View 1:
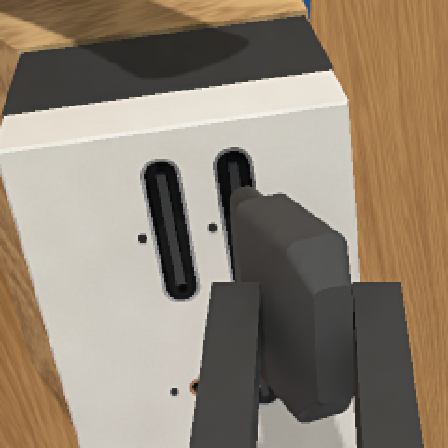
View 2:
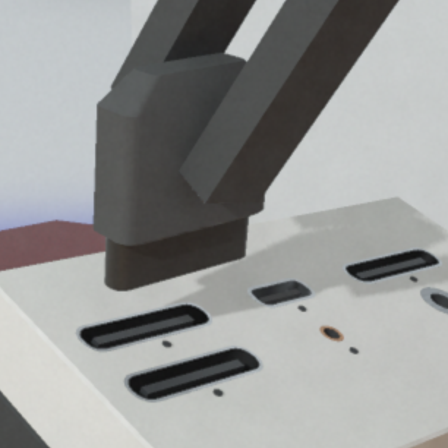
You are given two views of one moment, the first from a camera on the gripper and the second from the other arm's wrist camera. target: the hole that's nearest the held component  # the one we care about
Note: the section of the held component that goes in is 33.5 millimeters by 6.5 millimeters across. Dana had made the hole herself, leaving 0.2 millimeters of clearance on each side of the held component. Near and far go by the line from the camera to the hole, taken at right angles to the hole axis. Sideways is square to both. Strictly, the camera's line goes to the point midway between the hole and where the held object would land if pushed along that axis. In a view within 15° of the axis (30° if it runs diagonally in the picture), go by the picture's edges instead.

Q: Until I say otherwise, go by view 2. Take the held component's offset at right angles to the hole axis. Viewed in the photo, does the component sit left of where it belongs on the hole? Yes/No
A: No
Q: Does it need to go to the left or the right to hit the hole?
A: left
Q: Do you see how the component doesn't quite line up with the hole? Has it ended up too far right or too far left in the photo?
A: It's ended up too far right.
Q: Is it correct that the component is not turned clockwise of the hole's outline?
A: No
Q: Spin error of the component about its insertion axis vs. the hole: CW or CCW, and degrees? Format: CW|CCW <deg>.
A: CW 5
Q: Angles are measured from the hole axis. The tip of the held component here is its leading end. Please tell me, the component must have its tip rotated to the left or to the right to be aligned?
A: To the left.
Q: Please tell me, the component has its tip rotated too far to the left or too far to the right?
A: Too far to the right.
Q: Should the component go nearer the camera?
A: Yes
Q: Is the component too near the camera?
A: No
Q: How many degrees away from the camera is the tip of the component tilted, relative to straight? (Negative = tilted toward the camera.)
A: -4°
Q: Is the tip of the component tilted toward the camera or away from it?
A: toward
